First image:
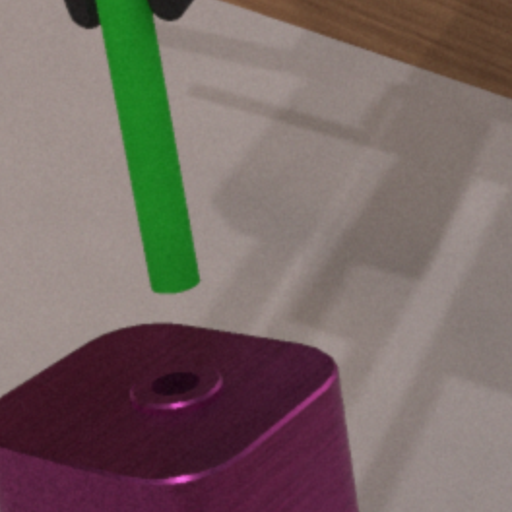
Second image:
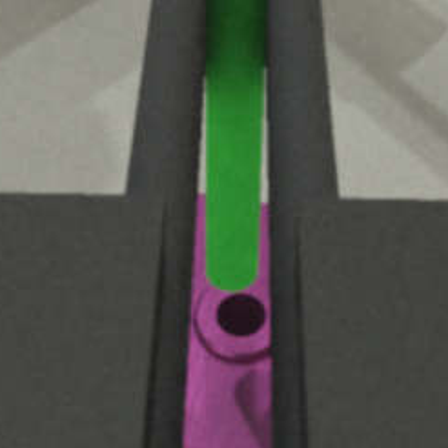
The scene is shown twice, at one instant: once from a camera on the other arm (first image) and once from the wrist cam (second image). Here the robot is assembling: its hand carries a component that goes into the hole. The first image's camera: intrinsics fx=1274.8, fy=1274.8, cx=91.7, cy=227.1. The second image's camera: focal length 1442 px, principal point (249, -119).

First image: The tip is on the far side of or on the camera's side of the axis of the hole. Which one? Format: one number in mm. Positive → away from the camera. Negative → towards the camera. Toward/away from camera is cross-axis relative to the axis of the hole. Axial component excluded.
+1
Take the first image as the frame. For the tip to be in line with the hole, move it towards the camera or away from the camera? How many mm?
Towards, 1 mm
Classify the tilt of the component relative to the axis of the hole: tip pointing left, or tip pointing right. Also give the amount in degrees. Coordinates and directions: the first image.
0°
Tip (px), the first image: (175, 284)
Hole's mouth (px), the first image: (175, 383)
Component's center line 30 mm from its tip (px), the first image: (130, 40)
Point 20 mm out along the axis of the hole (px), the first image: (146, 230)
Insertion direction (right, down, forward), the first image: [0.19, 0.93, 0.31]
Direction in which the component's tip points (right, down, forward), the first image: [0.19, 0.93, 0.31]
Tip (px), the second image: (231, 269)
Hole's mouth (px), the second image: (241, 314)
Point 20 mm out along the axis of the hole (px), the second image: (243, 210)
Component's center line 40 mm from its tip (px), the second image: (236, 20)
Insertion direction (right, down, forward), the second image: [-0.02, 0.78, 0.63]
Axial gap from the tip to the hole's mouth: 12 mm
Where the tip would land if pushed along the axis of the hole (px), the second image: (230, 331)
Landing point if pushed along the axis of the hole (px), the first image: (192, 375)
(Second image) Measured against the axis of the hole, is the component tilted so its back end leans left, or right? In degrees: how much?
0°
